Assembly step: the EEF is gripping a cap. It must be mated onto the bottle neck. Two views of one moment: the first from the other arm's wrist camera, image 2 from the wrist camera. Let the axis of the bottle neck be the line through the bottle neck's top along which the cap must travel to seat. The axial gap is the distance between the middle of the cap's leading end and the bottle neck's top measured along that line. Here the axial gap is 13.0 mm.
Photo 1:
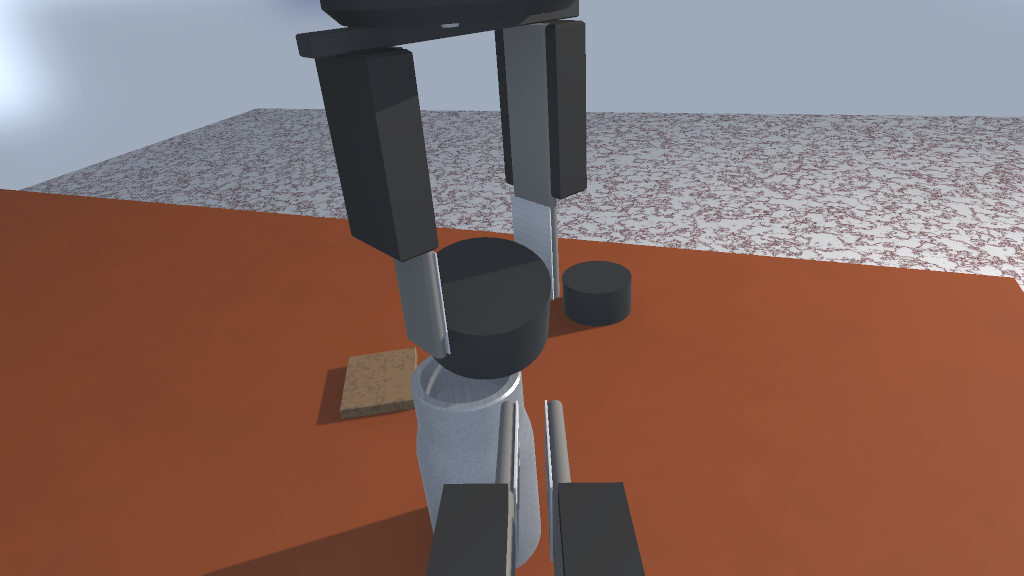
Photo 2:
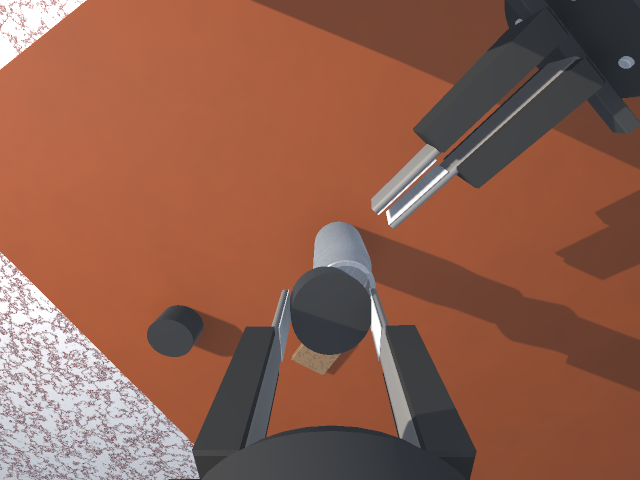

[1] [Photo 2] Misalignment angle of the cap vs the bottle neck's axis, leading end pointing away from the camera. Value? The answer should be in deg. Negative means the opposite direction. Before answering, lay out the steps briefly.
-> Leading end at [325, 301]
20 mm back along its center line: [330, 310]
If it were straight, that would be at [325, 318]
The difference has a component of 7.1 px toward the camera
At about 1.31 px/mm, that's 7.1 / 1.31 = 5.4 mm
Its tail end leans asin(5.4 / 20) = 16° that way, so its leading end points away from the camera
So: 16
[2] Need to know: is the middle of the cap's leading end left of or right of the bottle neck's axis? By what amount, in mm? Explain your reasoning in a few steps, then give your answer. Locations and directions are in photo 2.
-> Leading end at [325, 301], bottle neck at [345, 288]
Gap along the axis ≈ 13.0 mm
Pushed straight on, it lands at [325, 292]
Its miss has a component of 20.8 px left
Scale that way ≈ 1.31 px/mm
Offset = 20.8 / 1.31 = 15.9 mm
So: 15.9 mm left
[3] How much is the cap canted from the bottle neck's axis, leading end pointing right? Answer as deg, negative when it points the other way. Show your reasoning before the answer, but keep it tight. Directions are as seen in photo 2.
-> Leading end at [325, 301]
20 mm back along its center line: [330, 310]
If it were straight, that would be at [325, 318]
The difference has a component of 5.3 px right
At about 1.53 px/mm, that's 5.3 / 1.53 = 3.5 mm
Its tail end leans asin(3.5 / 20) = 10° that way, so its leading end points left
So: -10
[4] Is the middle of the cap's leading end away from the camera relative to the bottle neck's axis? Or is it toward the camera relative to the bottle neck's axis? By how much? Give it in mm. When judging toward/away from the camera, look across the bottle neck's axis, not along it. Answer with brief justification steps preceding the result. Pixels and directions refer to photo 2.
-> Photo 2: leading end at [325, 301], bottle neck at [345, 288]
Photo 1: leading end at [486, 328], bottle neck at [465, 373]
Let g be the gap along the axis, d the offset away from photo 2's camera, and s the offset to the right in photo 2
s ≈ -15.9 mm
In photo 2 it looks 7.3 mm out along the axis: 0.5 g + 0.86 d + 0.07 s = 7.3
In photo 1 it looks 17.2 mm out along the axis: 0.8 g + 0.47 d - 0.36 s = 17.2
Solving: g = 13.1 mm, d = 2.2 mm
So: 2.2 mm away
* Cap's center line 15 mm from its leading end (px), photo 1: [485, 305]
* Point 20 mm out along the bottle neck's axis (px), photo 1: [459, 333]
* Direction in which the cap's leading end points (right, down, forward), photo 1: [0.00, 0.67, 0.74]
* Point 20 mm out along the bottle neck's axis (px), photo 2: [348, 302]
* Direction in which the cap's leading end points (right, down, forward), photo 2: [-0.14, -0.05, 0.99]
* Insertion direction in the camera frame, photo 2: [0.00, -0.33, 0.94]
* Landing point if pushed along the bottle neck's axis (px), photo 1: [489, 353]
